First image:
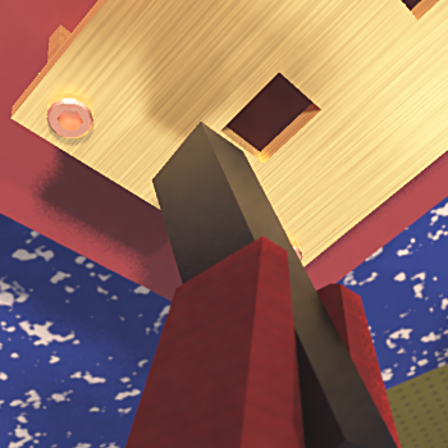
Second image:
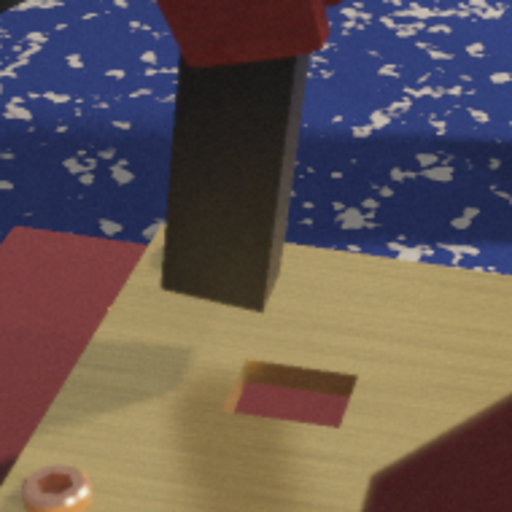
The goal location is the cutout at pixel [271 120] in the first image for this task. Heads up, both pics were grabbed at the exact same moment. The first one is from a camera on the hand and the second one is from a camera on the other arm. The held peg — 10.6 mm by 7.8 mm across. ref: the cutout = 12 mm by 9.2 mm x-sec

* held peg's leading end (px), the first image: (197, 165)
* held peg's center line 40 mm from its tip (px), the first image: (283, 376)
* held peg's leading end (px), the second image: (221, 280)
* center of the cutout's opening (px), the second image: (291, 392)
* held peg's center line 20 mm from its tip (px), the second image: (239, 111)
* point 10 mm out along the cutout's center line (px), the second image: (290, 312)
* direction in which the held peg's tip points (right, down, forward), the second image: [-0.22, 0.75, 0.62]
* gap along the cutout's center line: 7.5 mm
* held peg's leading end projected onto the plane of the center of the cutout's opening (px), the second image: (223, 340)
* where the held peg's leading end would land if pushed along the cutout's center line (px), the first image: (191, 135)
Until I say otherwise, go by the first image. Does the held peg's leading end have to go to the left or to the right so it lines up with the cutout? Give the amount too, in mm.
right, 11.7 mm
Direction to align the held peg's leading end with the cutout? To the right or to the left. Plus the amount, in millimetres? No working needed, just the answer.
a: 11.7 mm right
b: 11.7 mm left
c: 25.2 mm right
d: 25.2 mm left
a
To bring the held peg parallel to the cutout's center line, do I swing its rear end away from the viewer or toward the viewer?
away
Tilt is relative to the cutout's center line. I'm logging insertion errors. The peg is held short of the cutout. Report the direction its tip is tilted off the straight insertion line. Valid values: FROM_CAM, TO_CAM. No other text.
FROM_CAM
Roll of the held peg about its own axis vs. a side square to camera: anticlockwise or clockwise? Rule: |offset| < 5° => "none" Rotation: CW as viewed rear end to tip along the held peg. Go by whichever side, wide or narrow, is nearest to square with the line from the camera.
anticlockwise
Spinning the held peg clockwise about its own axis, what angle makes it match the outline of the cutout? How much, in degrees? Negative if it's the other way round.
+2
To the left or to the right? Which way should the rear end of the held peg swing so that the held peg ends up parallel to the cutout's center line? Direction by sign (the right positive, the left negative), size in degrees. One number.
-6
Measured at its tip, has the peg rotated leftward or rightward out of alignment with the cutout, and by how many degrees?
Leftward, 6°
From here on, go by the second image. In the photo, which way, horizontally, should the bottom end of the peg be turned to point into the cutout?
Right
